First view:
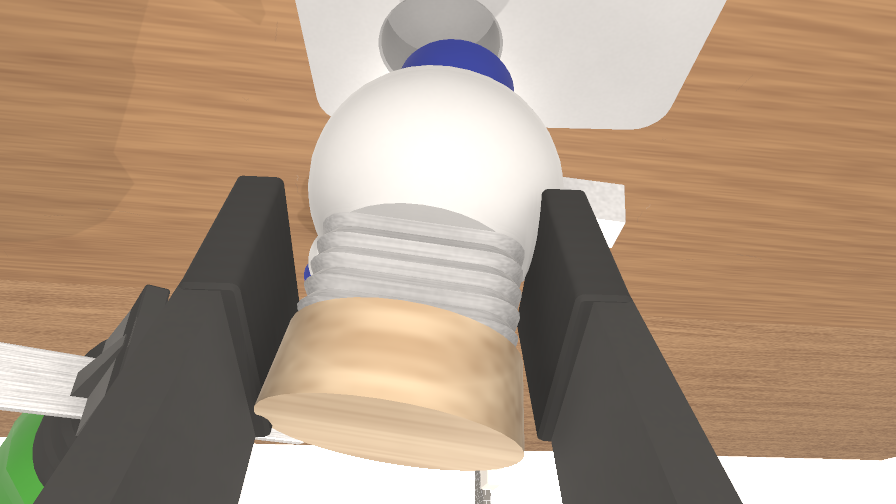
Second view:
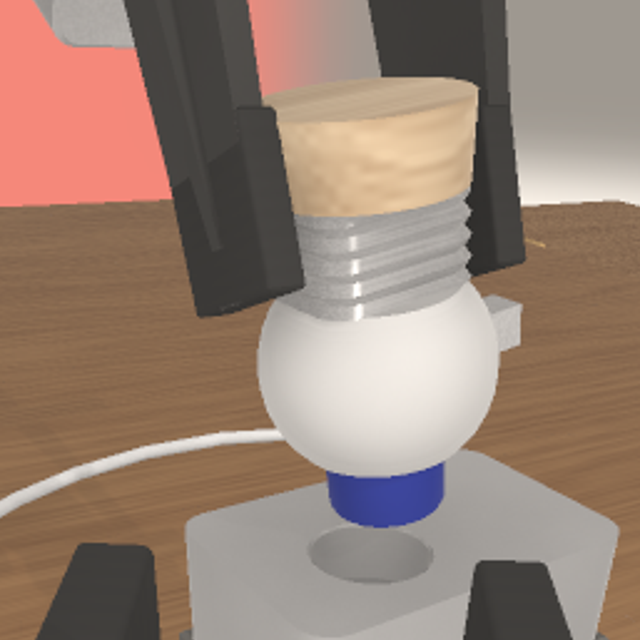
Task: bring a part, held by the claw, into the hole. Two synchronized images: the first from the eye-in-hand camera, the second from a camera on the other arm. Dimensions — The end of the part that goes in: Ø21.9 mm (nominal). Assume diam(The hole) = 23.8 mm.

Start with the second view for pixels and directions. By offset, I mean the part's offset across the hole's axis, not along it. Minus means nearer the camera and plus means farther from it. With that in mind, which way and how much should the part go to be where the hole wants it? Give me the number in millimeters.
-1.8 mm
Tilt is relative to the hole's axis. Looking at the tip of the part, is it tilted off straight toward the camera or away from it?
Away
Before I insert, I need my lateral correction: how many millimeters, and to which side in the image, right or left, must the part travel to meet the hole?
2.6 mm, left
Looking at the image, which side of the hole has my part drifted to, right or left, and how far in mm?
Right, 2.6 mm
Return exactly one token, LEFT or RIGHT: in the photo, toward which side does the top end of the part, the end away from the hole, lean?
LEFT
